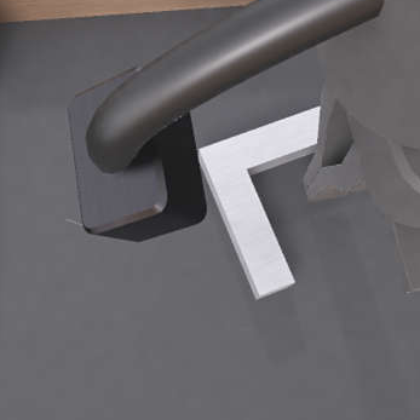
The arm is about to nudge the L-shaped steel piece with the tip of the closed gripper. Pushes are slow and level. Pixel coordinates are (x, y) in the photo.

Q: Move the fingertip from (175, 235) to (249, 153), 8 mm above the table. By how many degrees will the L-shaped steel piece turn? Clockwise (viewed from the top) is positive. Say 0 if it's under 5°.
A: 15
